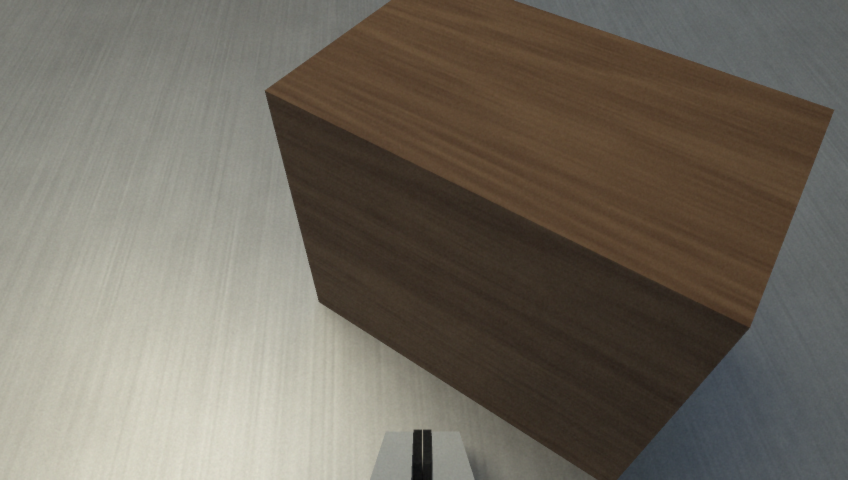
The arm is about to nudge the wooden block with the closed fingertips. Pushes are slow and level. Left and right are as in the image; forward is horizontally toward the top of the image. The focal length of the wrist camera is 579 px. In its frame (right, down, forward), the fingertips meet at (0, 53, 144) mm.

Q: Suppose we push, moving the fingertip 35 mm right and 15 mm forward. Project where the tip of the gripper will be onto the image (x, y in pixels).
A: (554, 394)

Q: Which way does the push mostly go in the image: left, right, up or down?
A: right

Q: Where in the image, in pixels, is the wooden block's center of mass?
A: (519, 227)

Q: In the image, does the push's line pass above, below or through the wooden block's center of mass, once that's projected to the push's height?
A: Below it

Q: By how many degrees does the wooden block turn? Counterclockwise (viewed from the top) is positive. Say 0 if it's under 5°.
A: 18

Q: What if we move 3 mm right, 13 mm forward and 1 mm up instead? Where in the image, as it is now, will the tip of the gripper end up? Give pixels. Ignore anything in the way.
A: (435, 399)
